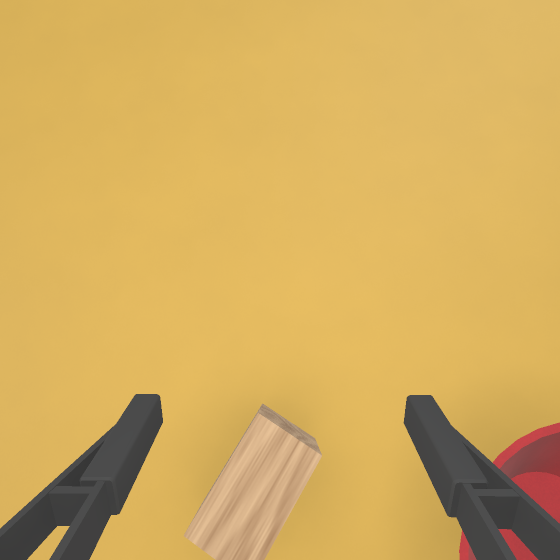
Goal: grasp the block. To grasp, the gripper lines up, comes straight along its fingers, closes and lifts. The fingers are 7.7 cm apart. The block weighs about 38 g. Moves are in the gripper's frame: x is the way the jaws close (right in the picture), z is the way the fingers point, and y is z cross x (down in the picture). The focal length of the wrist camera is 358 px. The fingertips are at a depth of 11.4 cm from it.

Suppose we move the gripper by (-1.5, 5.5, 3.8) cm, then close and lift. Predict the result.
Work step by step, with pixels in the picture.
Open fingertips: (168, 456) and (334, 457)
Their height above the table: 1.9 cm
Way in: clear.
The fingers overlap it by 2.1 cm from their tips.
Width at the pads: 4.4 cm
Once gripped, the pads press on it about 5° from head-on.
Weight: about 38 g
Center of mass: (257, 481)
The pads can hold that.
Answer: It's held firmly, and lifts cleanly.

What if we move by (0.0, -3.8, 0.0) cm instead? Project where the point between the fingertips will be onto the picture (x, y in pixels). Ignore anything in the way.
(283, 296)

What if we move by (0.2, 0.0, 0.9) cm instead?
(289, 392)

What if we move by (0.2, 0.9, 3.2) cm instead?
(286, 377)

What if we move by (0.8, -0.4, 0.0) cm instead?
(309, 397)

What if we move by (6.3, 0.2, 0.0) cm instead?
(482, 415)

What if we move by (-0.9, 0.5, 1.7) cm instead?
(257, 390)

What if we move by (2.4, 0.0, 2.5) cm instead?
(346, 367)
